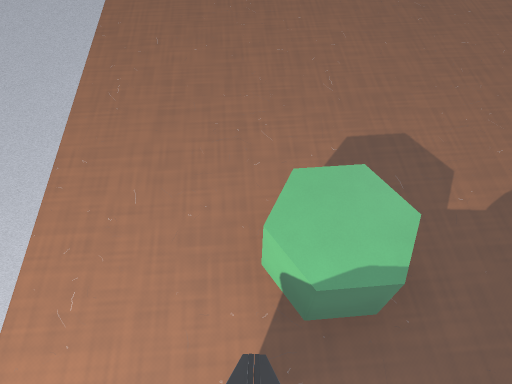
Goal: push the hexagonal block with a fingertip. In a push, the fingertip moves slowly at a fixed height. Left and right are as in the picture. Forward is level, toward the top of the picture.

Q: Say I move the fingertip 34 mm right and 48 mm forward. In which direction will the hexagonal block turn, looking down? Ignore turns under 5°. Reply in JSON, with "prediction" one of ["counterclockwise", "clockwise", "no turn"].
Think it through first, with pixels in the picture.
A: The push goes from (253, 370) to (315, 274).
In the picture, it goes mostly up.
The center of mass is at (334, 241). Projected to the push's height, it's at (331, 251).
The push's line passes through the center of mass.
Pushing up, through the center of mass, slides it with almost no turn.
Answer: {"prediction": "no turn"}

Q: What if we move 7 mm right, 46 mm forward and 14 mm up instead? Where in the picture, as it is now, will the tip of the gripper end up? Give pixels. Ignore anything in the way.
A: (268, 266)

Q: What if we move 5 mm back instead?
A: (253, 381)
